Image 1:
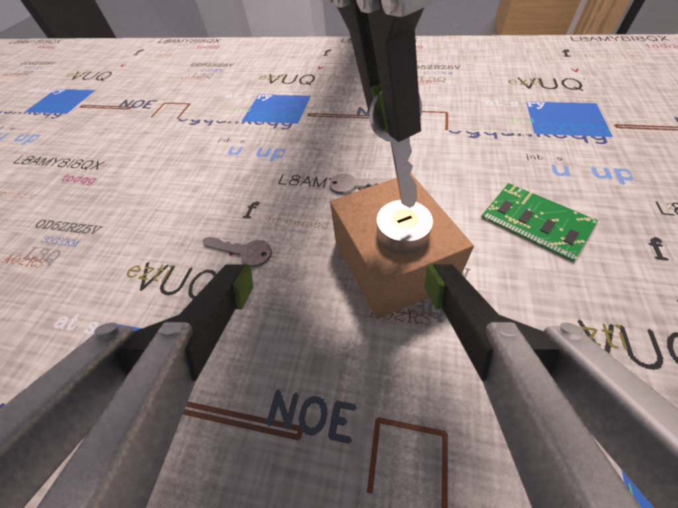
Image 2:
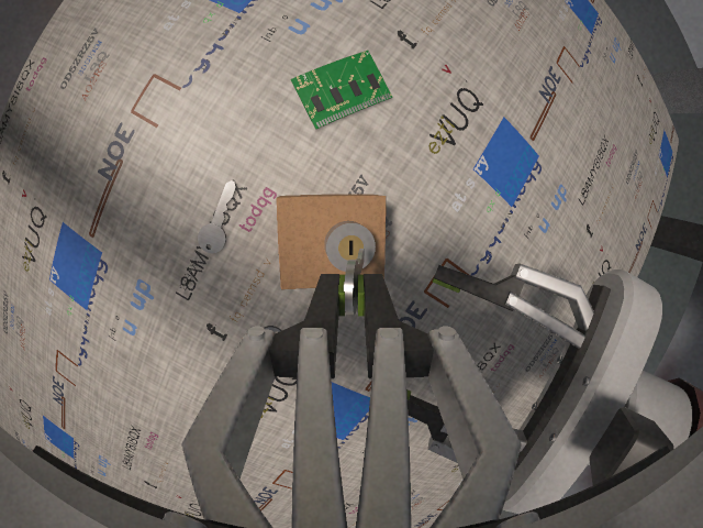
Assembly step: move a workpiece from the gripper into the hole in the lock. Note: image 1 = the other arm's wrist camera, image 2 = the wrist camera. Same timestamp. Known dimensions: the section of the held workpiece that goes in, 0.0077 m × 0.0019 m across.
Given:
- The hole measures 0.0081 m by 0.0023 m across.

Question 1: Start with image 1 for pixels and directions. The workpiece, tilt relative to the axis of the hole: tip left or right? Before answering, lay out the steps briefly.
Tip at [410, 206]
30 mm back along its center line: [400, 142]
If it were straight, that would be at [419, 149]
The difference has a component of 19.7 px left
At about 2.66 px/mm, that's 19.7 / 2.66 = 7.4 mm
Its tail end leans asin(7.4 / 30) = 14° that way, so its tip points right
Final answer: right
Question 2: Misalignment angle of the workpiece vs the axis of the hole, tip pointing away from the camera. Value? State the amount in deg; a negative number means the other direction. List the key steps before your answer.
If it were straight, the workpiece would be seen about 45° from end-on
It's seen about 57° from end-on
Its tail end leans 57 - 45 = 12° away from the camera, so its tip points towards the camera
Final answer: -12
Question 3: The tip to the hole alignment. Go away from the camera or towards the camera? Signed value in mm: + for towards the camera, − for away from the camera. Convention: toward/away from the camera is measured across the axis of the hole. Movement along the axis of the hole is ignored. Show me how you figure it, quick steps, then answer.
Image 1: tip at [410, 206], hole at [404, 219]
Image 2: tip at [362, 252], hole at [351, 247]
Let g be the gap along the axis, d the offset away from image 1's camera, and s the offset to the right in image 1
s ≈ 2.0 mm
In image 1 it looks 6.1 mm out along the axis: 0.67 g + 0.74 d - 0.01 s = 6.1
In image 2 it looks 5.6 mm out along the axis: 0.27 g - 0.93 d - 0.24 s = 5.6
Solving: g = 12.4 mm, d = -2.9 mm
Final answer: -2.9
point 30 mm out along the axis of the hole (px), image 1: [411, 170]
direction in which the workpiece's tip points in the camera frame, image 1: [0.27, 0.74, 0.61]
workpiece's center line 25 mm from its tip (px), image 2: [357, 271]
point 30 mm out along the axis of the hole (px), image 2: [363, 261]
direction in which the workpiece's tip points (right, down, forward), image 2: [0.13, -0.34, 0.93]
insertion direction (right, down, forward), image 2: [-0.18, -0.25, 0.95]
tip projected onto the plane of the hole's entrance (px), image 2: [357, 247]
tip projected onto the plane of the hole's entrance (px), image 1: [408, 224]
